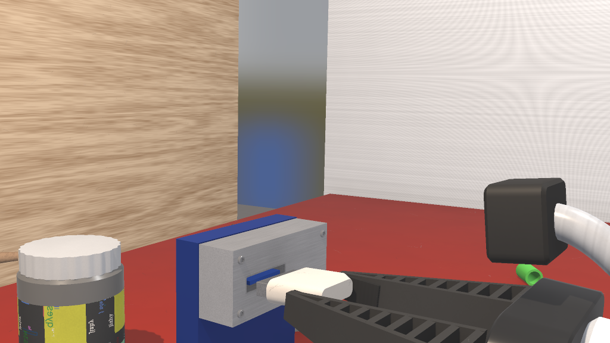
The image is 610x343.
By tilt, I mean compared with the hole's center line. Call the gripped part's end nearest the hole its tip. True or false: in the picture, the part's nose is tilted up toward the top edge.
False

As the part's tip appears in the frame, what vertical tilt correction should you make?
Tip tilted up

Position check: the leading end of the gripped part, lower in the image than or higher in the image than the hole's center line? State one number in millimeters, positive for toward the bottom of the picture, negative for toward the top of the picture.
1

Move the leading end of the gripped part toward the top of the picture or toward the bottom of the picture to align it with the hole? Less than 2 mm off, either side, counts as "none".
none

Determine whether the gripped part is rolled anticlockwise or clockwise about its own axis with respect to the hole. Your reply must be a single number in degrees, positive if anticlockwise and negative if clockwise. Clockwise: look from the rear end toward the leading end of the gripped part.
-2

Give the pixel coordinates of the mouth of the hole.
[266, 277]

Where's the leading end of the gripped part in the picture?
[275, 281]

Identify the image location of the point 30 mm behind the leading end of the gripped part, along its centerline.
[324, 290]

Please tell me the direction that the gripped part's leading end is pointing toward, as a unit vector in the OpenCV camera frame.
[-0.83, -0.04, 0.56]

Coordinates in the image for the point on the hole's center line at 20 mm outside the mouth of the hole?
[298, 284]

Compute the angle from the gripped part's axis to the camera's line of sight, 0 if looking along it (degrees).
55°

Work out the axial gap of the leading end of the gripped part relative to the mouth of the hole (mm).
6 mm

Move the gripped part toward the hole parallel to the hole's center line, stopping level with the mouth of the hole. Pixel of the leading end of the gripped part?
[266, 279]
